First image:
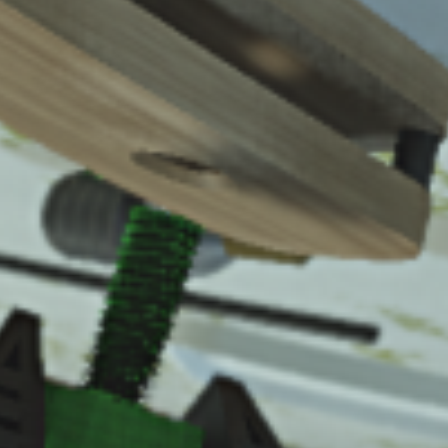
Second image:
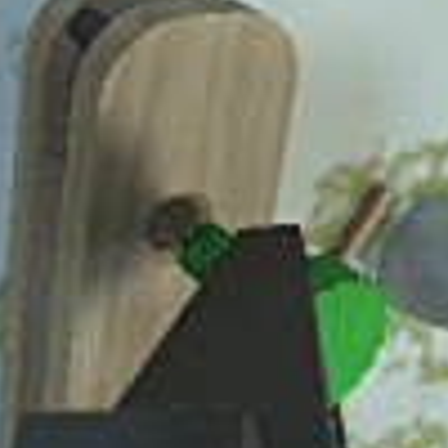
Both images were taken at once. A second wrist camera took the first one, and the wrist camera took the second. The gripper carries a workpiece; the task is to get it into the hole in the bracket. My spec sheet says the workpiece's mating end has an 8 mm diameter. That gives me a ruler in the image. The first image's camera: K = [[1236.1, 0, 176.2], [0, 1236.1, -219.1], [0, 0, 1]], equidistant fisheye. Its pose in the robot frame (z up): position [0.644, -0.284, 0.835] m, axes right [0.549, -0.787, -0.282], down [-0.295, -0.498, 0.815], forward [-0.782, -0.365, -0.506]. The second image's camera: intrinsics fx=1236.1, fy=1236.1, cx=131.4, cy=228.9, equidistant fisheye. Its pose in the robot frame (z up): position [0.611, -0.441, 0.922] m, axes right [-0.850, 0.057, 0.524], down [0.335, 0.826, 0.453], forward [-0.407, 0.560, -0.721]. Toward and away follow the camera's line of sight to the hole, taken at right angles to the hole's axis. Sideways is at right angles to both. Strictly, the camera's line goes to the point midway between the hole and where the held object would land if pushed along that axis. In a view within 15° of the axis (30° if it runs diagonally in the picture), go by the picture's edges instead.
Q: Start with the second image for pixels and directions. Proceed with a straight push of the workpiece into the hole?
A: Yes. It's lined up and straight, so slide it straight in.
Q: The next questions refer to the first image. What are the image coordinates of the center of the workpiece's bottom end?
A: (168, 218)
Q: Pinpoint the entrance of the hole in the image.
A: (183, 171)
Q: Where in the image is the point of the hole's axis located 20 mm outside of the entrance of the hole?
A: (125, 357)
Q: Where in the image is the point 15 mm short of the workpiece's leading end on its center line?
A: (124, 358)
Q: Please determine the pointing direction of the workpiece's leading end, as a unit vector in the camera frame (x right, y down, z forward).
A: [0.28, -0.82, 0.51]
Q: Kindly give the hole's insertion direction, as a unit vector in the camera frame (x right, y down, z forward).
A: [0.28, -0.82, 0.51]
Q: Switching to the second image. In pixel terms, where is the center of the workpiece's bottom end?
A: (200, 246)
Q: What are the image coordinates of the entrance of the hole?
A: (178, 228)
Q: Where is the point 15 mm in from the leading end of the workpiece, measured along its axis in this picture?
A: (269, 303)
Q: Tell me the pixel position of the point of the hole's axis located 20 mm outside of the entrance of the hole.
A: (268, 302)
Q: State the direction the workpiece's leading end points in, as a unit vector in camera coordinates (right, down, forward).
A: [-0.52, -0.45, 0.72]
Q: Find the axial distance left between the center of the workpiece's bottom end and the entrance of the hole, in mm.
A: 5
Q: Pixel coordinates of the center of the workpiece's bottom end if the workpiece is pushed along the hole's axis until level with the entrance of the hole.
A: (178, 228)
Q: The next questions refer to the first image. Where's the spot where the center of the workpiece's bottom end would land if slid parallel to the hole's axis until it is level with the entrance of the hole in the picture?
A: (183, 171)
